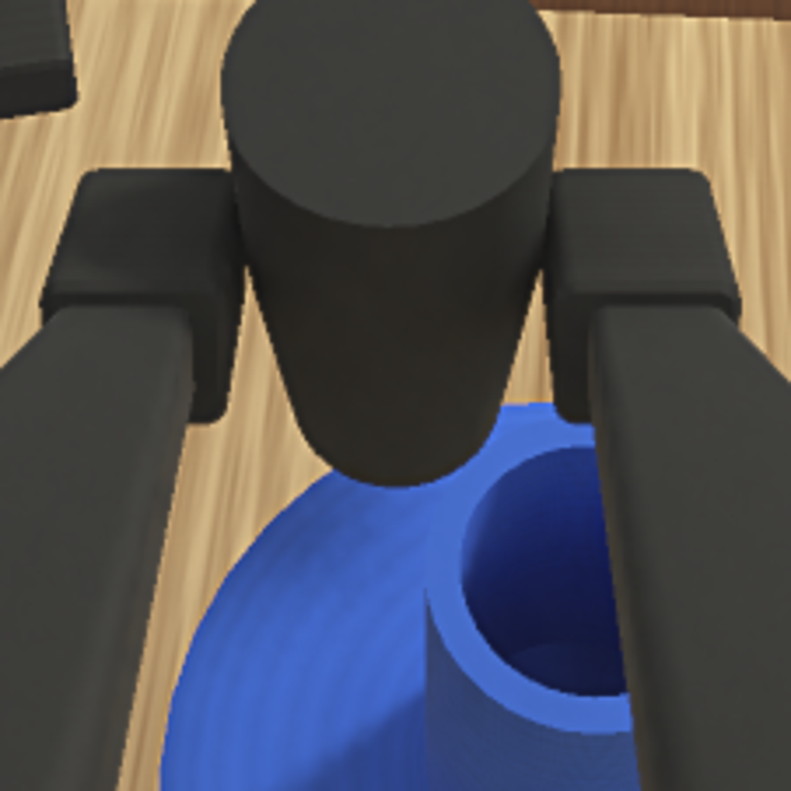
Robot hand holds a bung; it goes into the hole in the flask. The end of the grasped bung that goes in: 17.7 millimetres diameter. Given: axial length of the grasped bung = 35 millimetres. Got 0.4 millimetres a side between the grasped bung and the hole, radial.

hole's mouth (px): [591, 567]
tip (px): [396, 389]
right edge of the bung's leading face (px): [501, 395]
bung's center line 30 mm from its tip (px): [392, 134]
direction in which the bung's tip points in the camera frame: [0.00, 0.66, 0.75]
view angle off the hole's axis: 24°

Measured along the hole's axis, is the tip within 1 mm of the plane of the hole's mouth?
no
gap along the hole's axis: 20.0 mm
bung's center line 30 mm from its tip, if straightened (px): [392, 134]
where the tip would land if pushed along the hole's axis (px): [399, 524]
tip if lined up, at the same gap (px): [606, 435]

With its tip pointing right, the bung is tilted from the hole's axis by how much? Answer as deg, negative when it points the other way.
0
